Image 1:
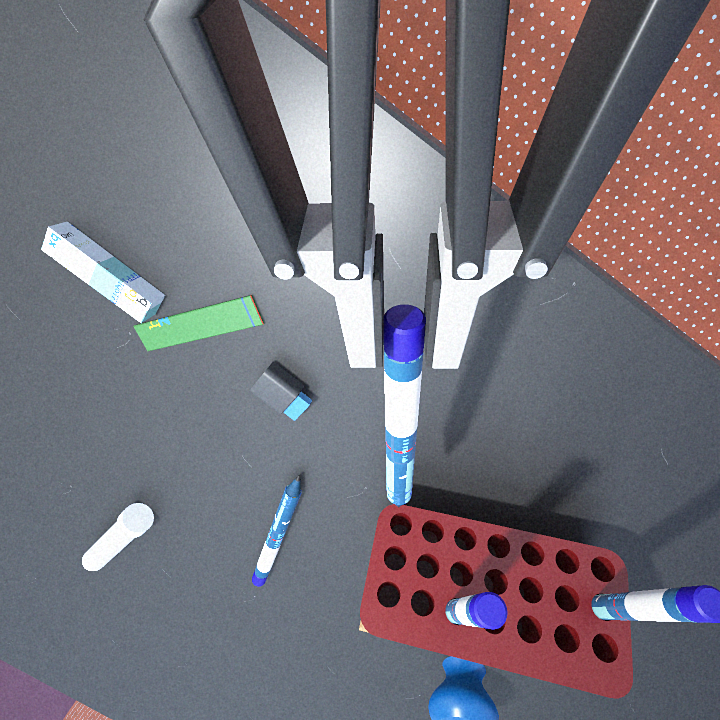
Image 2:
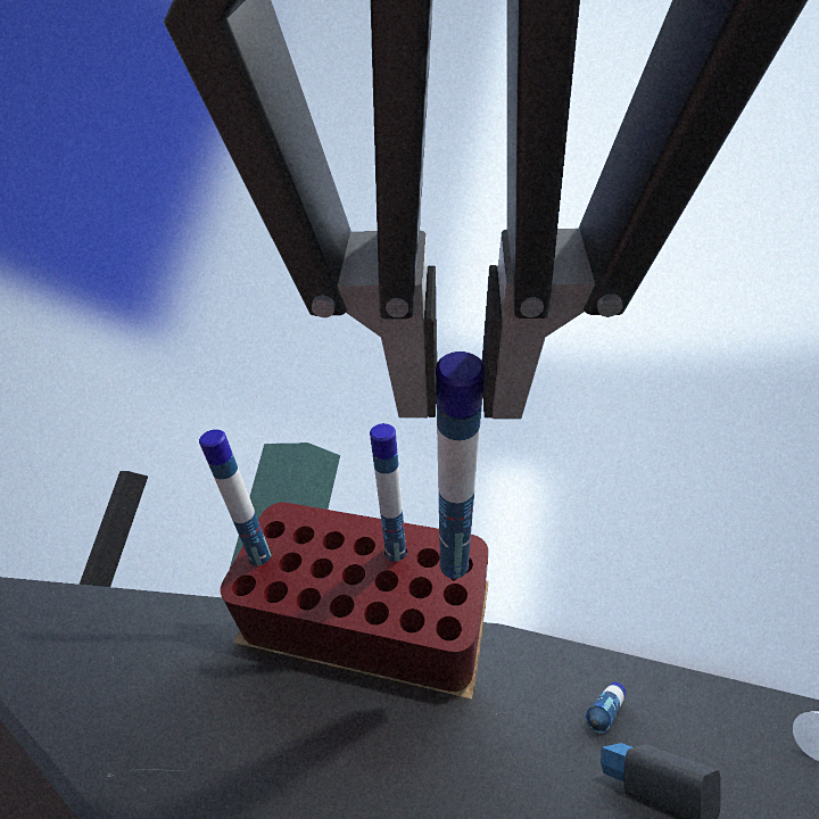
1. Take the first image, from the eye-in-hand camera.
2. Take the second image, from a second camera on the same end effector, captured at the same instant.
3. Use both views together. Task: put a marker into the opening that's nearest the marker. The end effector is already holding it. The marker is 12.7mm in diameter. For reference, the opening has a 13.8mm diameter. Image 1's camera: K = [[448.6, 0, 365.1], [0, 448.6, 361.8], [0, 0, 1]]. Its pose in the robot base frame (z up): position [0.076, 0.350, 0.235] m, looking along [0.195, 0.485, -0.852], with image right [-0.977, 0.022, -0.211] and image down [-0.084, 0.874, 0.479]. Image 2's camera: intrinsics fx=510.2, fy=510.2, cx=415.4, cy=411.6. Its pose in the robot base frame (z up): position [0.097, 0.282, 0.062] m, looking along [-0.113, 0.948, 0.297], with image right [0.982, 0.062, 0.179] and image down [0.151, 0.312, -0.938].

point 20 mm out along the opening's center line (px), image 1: (401, 518)
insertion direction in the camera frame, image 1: [0.05, 0.49, 0.87]
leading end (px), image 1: (398, 506)
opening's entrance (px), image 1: (401, 524)
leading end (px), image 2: (453, 579)

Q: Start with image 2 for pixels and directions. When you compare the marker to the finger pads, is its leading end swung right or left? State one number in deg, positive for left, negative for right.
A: 0.0
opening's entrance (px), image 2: (448, 628)

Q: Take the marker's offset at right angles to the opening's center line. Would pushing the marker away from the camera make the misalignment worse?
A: No

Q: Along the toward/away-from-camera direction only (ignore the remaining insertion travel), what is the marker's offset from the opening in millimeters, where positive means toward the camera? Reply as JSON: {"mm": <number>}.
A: {"mm": 1.1}
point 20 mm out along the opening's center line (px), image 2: (448, 608)
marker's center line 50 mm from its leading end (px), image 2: (455, 531)

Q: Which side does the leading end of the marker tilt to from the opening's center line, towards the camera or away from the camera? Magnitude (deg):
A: away, 10.3°

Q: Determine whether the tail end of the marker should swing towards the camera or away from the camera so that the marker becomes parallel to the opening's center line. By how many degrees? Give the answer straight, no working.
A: away, 10.3°
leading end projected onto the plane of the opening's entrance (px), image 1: (397, 522)
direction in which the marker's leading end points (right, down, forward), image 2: [0.04, 0.64, 0.77]

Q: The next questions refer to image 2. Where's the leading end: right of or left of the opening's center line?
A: right

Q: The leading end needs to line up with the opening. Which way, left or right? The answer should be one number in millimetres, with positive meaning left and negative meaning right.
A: 2.1
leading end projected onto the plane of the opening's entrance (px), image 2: (452, 630)
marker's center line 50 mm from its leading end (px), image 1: (400, 463)
